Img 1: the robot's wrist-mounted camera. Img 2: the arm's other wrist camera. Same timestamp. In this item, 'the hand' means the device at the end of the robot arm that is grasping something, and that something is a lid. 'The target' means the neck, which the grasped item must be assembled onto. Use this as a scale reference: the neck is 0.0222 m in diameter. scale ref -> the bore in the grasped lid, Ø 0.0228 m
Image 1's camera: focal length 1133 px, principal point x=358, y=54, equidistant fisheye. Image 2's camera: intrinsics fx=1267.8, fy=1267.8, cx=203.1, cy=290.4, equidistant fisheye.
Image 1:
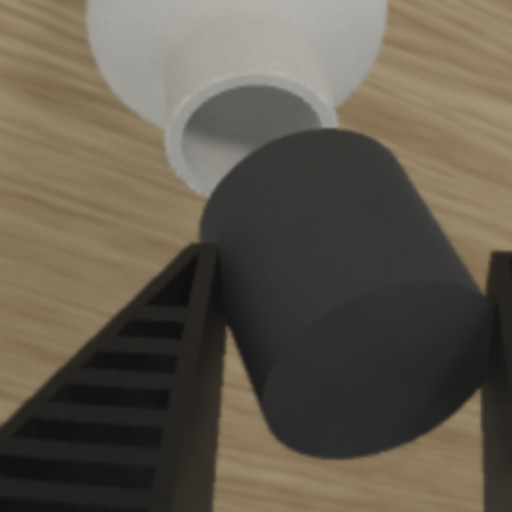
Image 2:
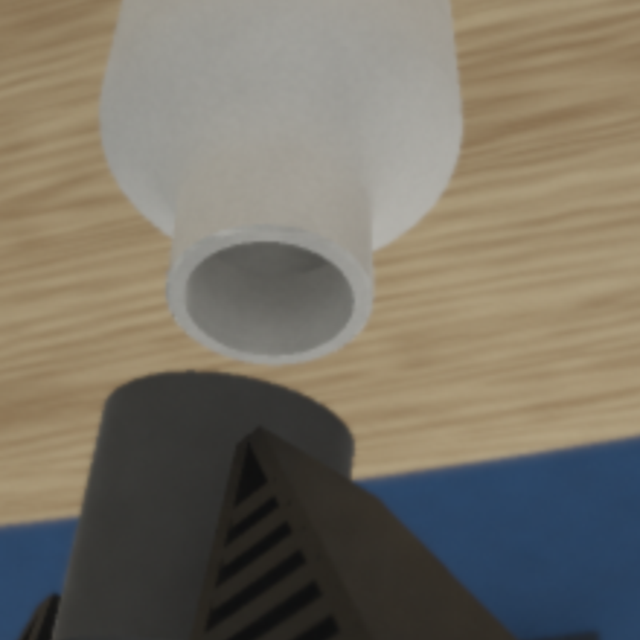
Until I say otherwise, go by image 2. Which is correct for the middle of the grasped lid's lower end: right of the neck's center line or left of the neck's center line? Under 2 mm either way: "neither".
Left
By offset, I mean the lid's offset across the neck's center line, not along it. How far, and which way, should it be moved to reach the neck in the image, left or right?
3 mm right
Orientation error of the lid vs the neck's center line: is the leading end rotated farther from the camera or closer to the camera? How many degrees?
Closer, 11°
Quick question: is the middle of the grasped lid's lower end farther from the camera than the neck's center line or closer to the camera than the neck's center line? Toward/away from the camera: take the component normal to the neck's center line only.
Farther
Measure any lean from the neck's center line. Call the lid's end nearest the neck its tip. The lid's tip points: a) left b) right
b
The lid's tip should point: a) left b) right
a
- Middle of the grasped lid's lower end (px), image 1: x=304, y=218
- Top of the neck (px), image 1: x=252, y=142
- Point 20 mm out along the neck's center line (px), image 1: x=266, y=255
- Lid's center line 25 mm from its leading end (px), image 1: x=380, y=369
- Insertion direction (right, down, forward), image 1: [-0.15, -0.58, 0.80]
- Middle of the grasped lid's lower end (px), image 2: x=228, y=430
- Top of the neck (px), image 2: x=268, y=301
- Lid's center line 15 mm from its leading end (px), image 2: x=204, y=569
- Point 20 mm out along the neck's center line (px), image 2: x=258, y=456
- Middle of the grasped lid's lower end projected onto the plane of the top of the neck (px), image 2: x=238, y=323
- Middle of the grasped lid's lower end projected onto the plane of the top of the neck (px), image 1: x=291, y=139
